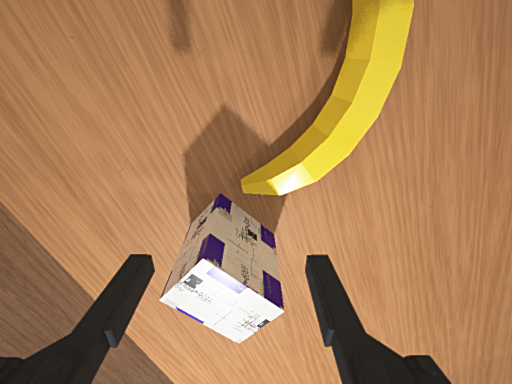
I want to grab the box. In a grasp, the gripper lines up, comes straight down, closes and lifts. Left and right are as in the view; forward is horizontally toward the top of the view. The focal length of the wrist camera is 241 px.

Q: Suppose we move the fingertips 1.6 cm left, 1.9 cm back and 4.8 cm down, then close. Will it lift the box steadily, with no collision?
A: No.
